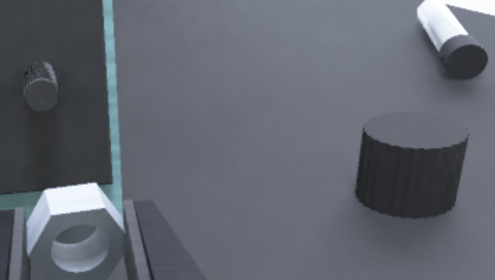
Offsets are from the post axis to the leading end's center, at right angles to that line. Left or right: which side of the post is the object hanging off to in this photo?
right
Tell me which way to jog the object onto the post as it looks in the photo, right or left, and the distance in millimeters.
Left, 3.5 millimeters
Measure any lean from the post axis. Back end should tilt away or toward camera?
toward
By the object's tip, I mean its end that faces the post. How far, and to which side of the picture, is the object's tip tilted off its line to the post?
6° to the left
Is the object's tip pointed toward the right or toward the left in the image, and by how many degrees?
Toward the left, 6°
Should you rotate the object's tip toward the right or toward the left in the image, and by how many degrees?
Toward the right, 6°
